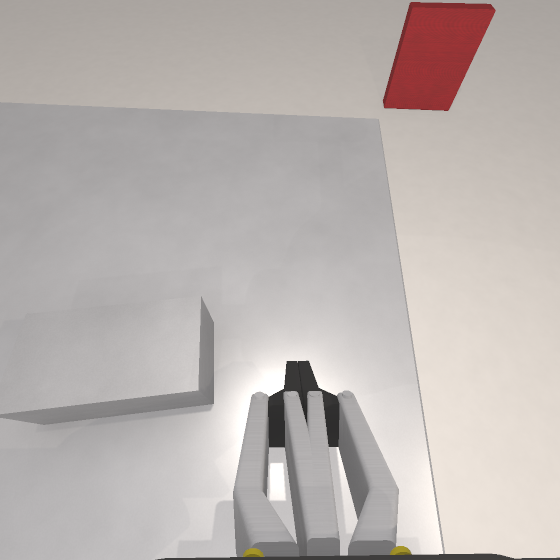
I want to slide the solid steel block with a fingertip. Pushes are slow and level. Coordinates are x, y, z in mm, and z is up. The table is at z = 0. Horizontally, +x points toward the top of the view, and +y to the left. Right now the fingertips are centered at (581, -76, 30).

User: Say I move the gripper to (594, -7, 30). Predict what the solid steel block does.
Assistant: It slides along with almost no turn.

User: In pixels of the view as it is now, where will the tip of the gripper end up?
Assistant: (186, 357)

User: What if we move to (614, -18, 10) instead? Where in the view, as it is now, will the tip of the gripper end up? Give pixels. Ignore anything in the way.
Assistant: (213, 337)

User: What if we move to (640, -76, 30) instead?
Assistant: (295, 292)

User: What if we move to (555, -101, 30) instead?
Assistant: (344, 425)

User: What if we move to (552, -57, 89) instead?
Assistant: (256, 417)

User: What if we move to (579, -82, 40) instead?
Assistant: (308, 376)
